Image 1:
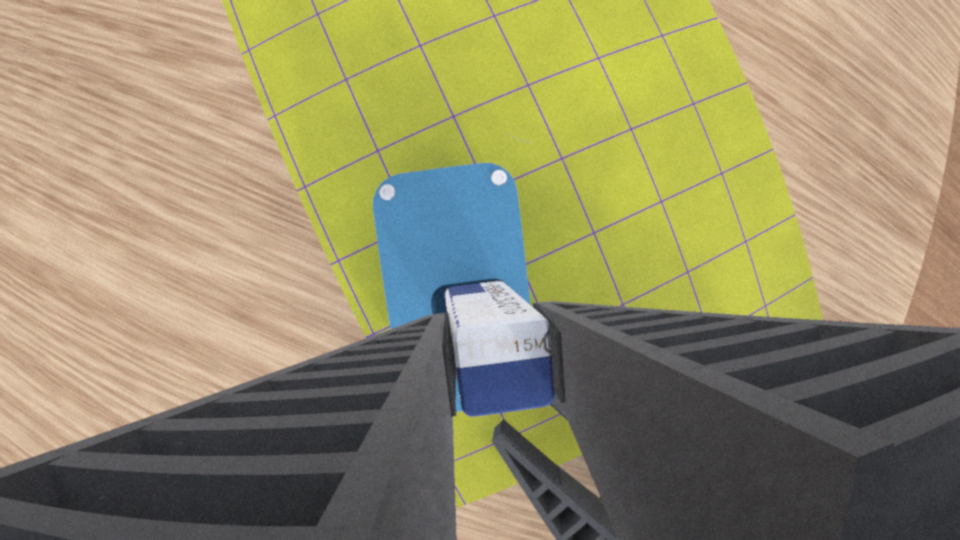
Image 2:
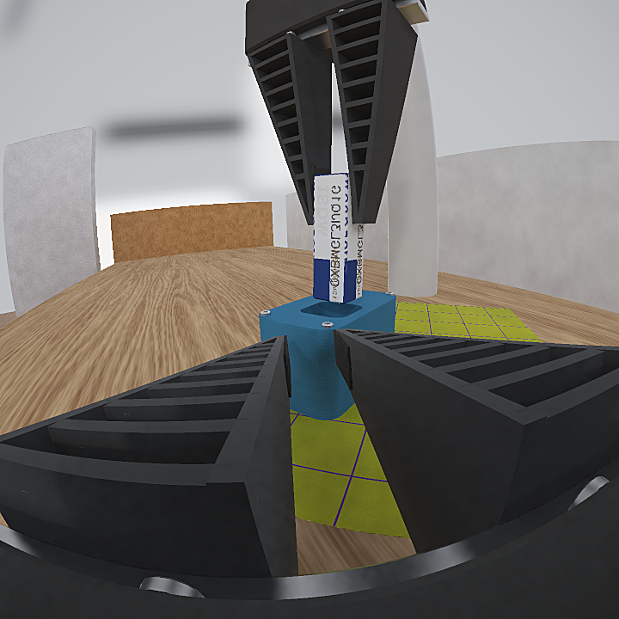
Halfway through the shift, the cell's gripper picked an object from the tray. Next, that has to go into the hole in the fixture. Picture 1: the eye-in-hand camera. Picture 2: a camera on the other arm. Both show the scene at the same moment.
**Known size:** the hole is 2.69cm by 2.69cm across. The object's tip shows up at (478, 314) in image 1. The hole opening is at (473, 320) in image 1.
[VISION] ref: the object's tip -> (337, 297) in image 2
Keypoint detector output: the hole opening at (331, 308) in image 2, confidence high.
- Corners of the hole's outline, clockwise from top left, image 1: (428, 286), (509, 276), (518, 353), (439, 364)
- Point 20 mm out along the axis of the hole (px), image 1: (477, 335)
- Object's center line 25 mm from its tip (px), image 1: (486, 330)
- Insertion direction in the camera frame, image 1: [-0.06, -0.11, 0.99]
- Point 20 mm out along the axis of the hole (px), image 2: (331, 270)
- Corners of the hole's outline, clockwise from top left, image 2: (295, 311), (324, 300), (366, 306), (341, 319)
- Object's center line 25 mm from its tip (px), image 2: (338, 249)
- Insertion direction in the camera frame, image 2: [0.03, 0.96, 0.26]
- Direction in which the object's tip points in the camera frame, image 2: [0.00, 0.96, 0.27]
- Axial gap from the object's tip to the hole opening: 5.5 mm
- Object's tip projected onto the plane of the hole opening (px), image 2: (337, 307)
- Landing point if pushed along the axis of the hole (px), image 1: (477, 310)
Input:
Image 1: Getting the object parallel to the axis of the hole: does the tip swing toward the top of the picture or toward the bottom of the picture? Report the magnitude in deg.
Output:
1° up
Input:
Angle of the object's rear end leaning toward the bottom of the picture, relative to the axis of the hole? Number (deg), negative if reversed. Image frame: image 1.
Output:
-1
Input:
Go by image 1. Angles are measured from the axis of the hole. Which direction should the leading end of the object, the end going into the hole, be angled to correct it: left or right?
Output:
right
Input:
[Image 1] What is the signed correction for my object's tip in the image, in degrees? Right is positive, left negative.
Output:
2°
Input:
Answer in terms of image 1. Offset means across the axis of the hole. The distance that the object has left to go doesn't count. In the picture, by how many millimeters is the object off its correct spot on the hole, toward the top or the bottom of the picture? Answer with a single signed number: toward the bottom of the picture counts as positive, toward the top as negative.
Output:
-3.4 mm
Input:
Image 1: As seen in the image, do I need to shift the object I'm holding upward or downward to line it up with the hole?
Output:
downward
